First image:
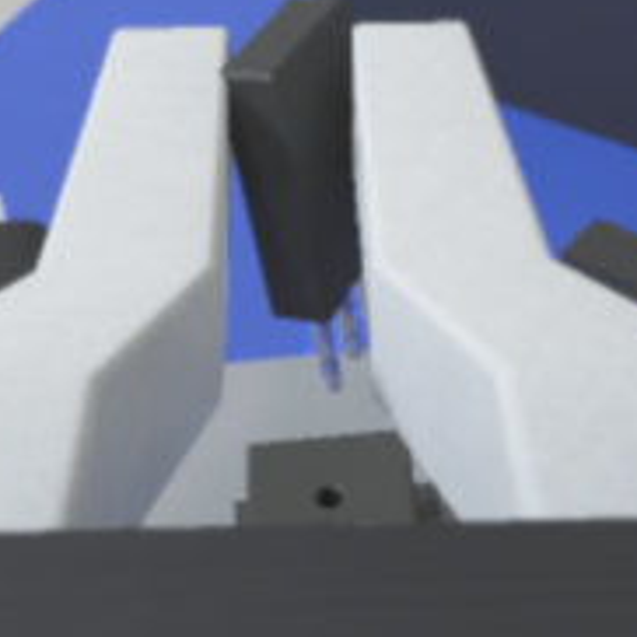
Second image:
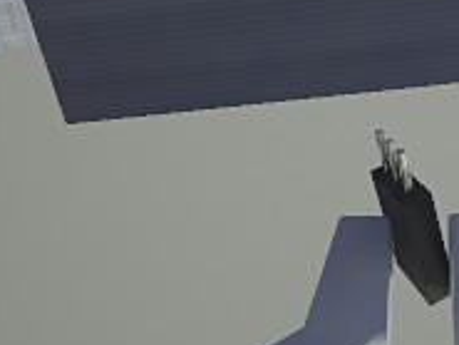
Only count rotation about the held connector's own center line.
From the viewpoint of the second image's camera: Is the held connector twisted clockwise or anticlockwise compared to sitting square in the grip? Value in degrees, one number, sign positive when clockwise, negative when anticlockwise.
-27

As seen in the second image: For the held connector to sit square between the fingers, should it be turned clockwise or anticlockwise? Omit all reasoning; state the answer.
Clockwise

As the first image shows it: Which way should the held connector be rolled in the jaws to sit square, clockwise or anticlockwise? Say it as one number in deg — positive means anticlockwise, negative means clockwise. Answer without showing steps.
+27
